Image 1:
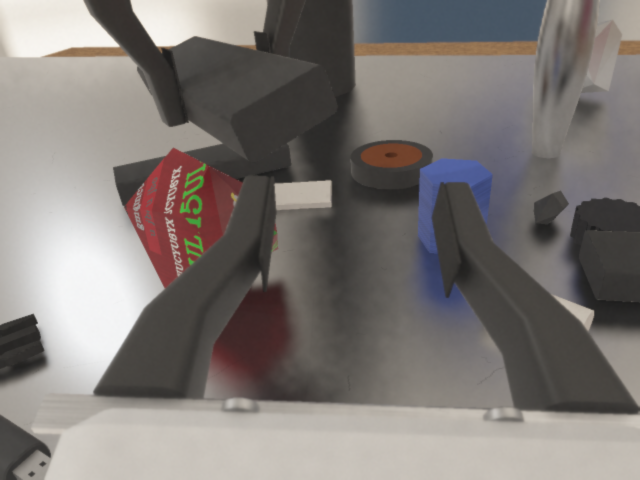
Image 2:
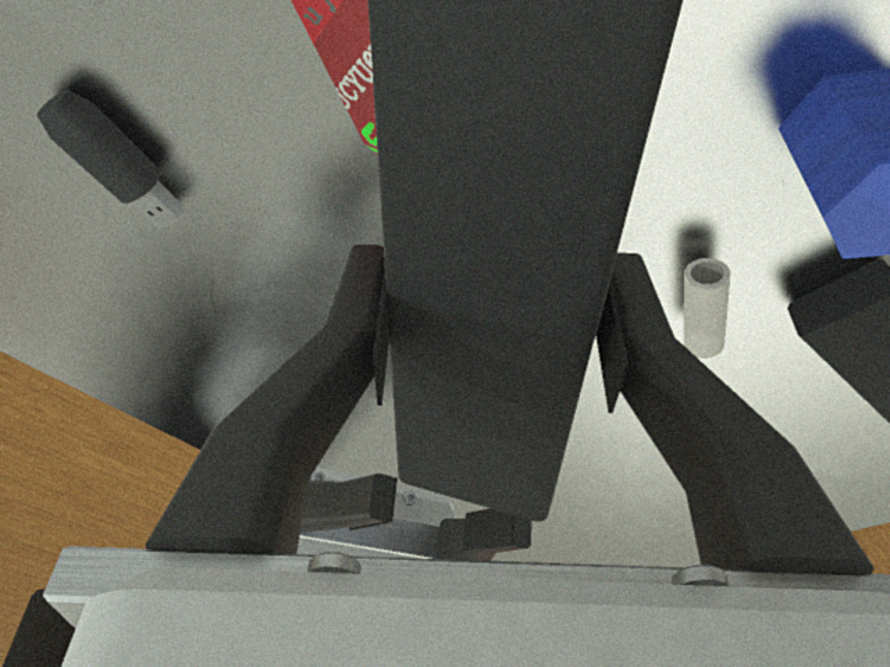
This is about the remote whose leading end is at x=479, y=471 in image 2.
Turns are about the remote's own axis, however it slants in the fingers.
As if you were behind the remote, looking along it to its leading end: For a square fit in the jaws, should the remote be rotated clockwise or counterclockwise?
counterclockwise
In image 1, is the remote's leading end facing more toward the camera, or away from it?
toward
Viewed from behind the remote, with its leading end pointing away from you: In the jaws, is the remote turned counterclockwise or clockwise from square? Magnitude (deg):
16° clockwise
